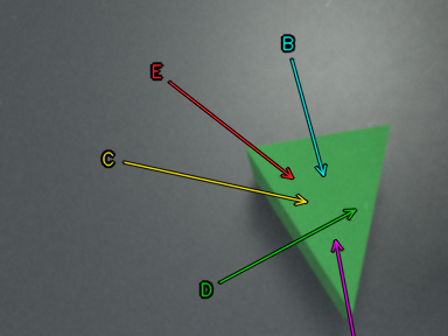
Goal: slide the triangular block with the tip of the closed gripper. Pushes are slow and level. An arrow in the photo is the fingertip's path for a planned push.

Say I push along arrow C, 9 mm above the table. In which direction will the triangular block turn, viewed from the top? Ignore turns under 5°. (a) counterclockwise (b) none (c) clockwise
c
